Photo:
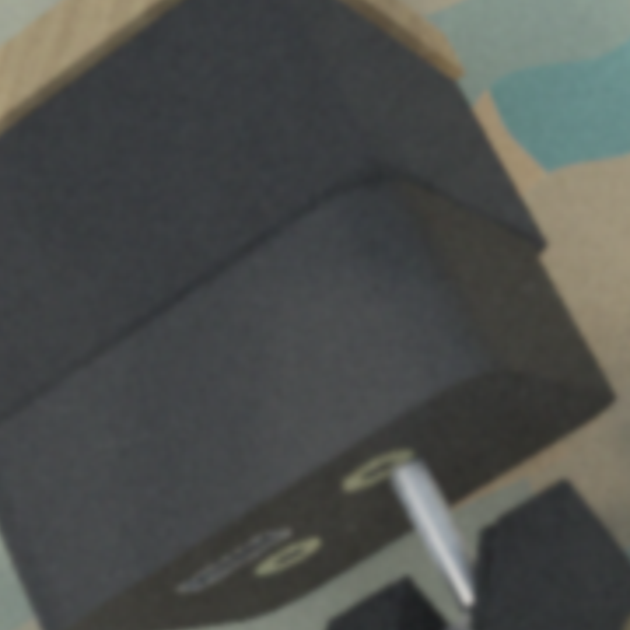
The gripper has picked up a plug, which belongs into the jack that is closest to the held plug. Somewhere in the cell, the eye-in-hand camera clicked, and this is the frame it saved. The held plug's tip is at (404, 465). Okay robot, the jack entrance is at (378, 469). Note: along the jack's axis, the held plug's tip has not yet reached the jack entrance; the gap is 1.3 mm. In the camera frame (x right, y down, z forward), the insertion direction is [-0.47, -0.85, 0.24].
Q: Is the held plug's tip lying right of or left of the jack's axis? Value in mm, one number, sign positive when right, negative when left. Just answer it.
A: 2.8
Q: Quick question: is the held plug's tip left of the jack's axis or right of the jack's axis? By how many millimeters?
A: right, 2.8 mm
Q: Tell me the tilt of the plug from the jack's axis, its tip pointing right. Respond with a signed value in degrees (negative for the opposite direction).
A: -1
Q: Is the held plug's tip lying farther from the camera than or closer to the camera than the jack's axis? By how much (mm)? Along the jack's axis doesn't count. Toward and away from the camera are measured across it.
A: closer, 1.7 mm
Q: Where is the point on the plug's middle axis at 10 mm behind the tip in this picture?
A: (446, 545)
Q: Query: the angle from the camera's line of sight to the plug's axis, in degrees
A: 79 degrees
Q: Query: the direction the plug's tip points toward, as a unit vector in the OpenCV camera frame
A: [-0.48, -0.85, 0.21]
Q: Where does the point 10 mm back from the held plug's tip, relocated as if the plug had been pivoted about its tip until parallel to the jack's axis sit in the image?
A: (445, 545)
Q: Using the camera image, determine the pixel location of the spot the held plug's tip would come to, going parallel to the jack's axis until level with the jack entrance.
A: (399, 455)
